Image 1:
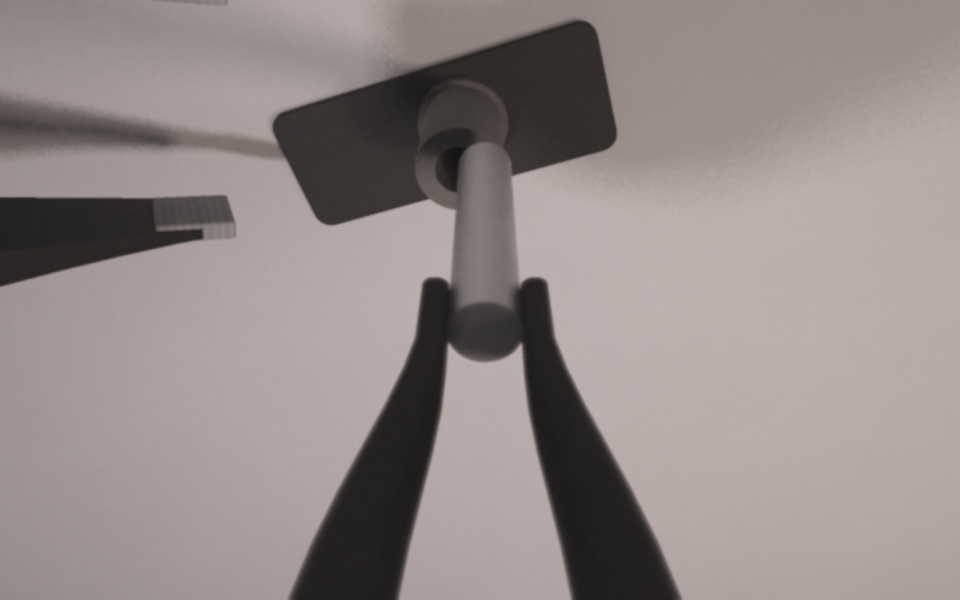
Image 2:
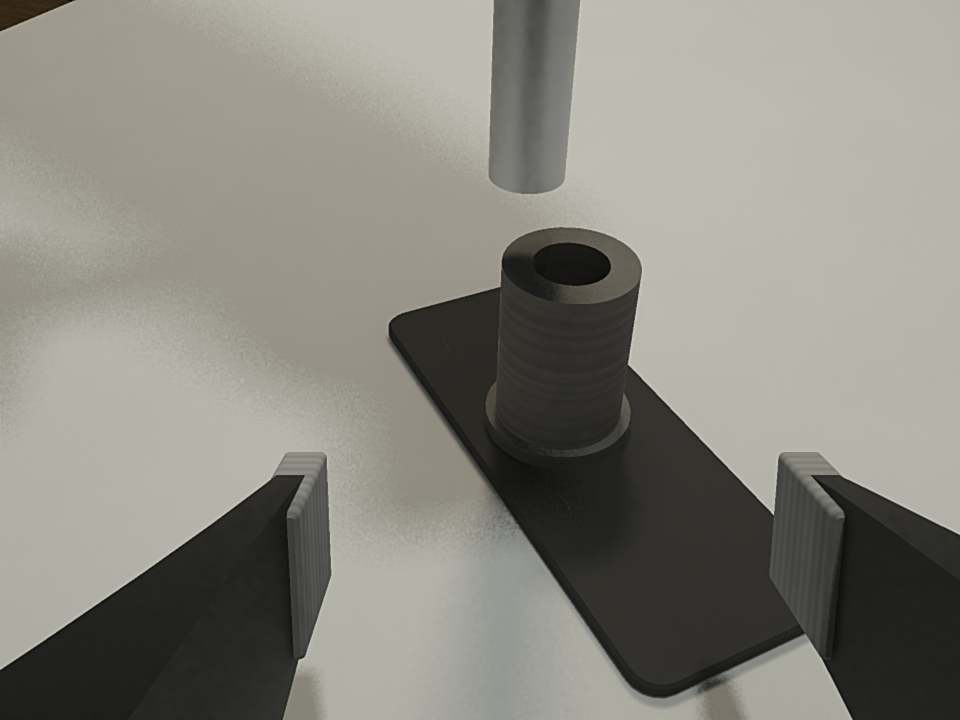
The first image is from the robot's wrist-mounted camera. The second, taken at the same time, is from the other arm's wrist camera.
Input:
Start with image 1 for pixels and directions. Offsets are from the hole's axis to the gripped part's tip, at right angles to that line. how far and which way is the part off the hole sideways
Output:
6.8 mm right
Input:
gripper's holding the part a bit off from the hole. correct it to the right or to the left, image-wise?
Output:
to the left
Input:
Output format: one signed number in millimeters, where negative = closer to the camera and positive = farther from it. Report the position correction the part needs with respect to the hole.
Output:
7.9
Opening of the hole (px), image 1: [459, 170]
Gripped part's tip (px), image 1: [485, 167]
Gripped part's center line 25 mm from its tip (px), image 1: [485, 212]
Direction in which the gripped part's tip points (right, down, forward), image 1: [0.00, -0.58, 0.82]
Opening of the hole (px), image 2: [571, 263]
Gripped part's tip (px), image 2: [526, 175]
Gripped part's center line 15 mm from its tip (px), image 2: [531, 94]
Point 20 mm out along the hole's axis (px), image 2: [581, 163]
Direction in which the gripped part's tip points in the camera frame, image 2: [-0.02, 0.78, 0.63]
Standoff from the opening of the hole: 0.0146 m
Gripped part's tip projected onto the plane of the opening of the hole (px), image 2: [522, 245]
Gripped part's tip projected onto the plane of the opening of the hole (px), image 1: [485, 144]
